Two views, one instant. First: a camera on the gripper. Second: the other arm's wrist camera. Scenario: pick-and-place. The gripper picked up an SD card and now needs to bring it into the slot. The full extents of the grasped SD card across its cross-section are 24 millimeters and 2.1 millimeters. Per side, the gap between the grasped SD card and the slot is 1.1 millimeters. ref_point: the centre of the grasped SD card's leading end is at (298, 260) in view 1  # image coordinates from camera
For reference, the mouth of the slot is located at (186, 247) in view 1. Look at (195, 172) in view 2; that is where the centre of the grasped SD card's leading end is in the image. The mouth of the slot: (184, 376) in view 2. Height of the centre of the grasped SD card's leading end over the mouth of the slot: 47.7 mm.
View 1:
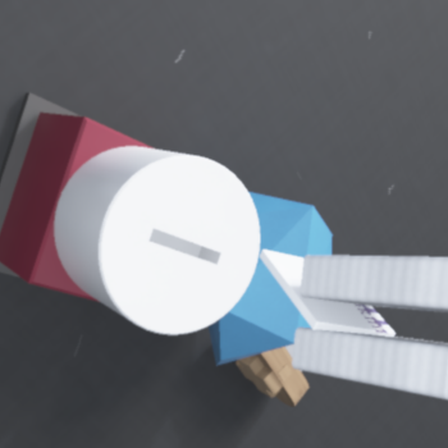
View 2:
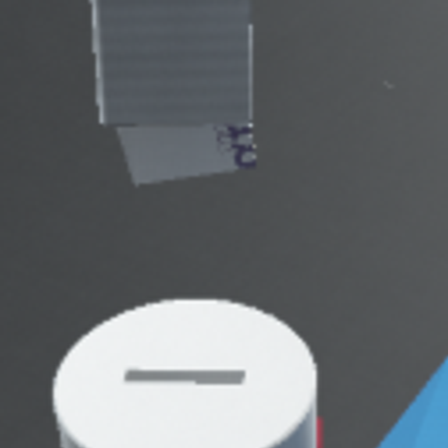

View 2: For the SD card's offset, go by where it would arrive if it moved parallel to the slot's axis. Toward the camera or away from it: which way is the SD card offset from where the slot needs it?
Away

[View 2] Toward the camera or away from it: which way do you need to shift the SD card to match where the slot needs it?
Toward

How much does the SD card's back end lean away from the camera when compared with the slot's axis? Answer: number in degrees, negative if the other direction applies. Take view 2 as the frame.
-21
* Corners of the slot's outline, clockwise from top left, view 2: (126, 369), (245, 371), (243, 384), (122, 382)

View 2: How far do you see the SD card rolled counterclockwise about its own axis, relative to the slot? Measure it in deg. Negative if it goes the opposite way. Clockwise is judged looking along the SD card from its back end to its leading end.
9

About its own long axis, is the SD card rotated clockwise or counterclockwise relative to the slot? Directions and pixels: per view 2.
Counterclockwise
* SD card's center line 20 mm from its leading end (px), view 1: (332, 302)
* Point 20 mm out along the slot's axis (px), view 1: (219, 259)
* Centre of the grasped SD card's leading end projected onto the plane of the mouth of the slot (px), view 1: (206, 230)

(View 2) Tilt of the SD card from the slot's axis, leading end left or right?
Right

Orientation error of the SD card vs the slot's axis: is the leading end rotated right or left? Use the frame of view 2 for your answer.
Right
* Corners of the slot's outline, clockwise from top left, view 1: (153, 227), (221, 252), (217, 265), (148, 241)
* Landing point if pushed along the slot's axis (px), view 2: (210, 355)

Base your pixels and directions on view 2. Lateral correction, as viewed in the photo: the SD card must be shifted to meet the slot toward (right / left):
Left

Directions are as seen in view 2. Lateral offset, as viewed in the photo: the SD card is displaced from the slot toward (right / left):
Right
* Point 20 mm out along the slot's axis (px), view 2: (176, 305)

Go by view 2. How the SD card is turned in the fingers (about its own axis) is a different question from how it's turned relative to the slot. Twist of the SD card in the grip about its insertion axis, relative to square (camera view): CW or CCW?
CW

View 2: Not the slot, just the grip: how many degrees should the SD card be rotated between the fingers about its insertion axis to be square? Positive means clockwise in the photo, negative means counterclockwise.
-3°

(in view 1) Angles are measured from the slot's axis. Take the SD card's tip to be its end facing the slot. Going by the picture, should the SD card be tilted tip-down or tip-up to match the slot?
tip-down

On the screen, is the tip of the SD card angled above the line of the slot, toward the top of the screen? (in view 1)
Yes

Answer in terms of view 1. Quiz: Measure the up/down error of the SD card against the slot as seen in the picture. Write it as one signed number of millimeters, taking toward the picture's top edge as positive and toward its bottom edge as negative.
+7.1 mm

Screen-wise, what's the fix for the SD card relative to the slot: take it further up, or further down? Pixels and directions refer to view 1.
Take it further down on the screen.
